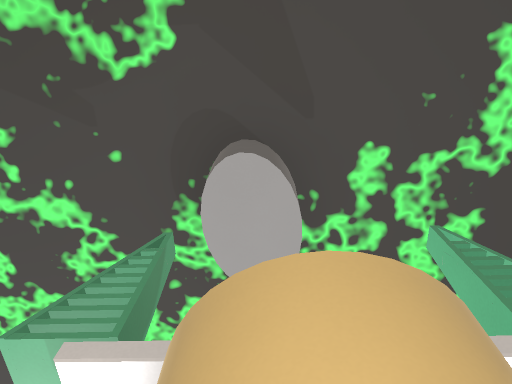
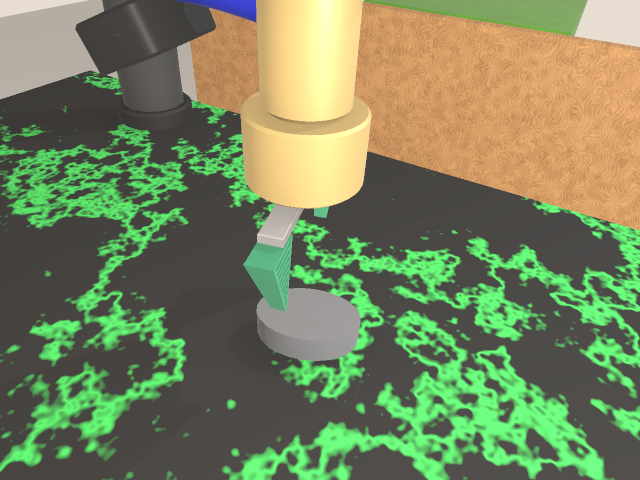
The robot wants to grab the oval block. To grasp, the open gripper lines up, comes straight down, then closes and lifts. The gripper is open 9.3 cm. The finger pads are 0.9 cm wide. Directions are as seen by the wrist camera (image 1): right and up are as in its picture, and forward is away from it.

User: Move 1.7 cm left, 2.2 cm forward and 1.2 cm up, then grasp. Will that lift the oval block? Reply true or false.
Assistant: false

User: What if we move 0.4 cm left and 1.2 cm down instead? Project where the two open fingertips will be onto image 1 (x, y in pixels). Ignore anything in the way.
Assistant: (163, 275) and (416, 270)

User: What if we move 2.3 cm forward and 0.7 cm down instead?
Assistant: (185, 252) and (402, 247)
